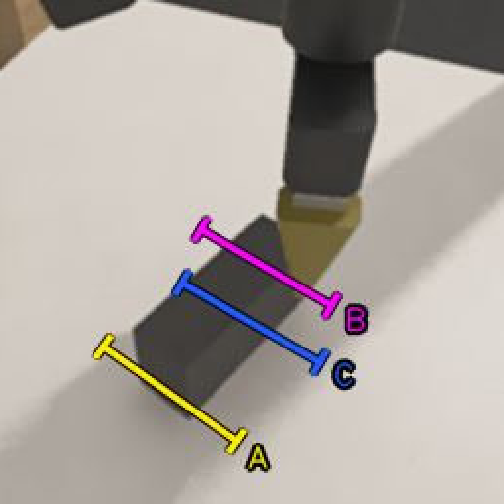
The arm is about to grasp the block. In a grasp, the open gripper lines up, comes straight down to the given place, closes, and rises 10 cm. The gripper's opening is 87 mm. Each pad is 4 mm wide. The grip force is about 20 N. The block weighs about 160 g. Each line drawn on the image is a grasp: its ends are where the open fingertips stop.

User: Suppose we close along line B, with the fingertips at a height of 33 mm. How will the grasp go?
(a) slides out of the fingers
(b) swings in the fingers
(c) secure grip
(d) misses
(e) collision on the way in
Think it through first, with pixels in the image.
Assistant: Open fingertips: (200, 229) and (331, 305)
Way in: clear.
The fingers overlap it by 17 mm from their tips.
Width at the pads: 34 mm
Once gripped, the pads press on it head-on.
Weight: about 160 g
Center of mass: (226, 312), 33 mm horizontally from the middle of where it's gripped
The pads can hold that.
Answer: c
